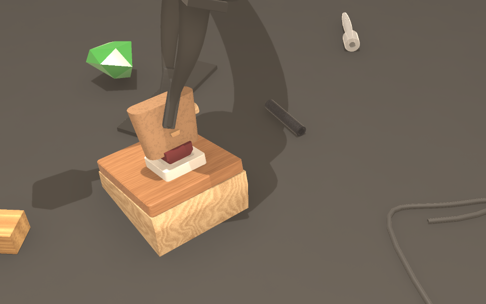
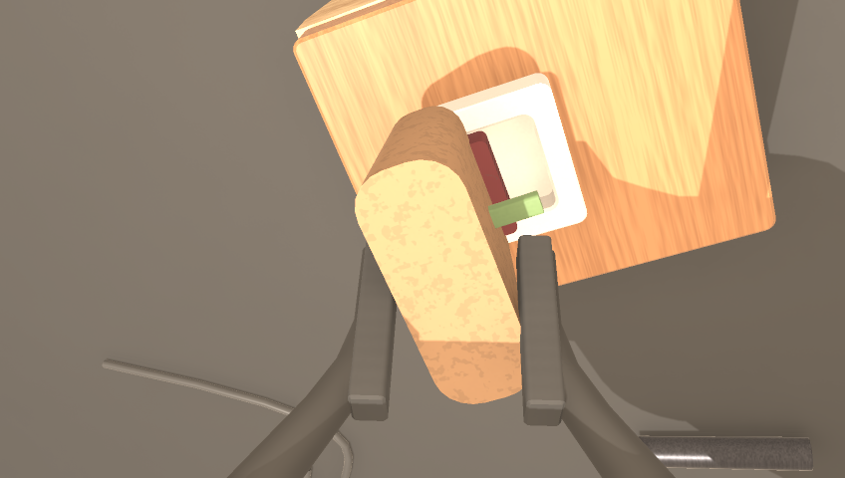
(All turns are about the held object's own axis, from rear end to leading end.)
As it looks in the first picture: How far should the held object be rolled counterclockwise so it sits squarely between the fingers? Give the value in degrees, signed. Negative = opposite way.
-21
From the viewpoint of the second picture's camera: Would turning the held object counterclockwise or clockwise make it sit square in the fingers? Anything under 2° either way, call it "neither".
Clockwise
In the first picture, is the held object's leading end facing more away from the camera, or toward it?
Away
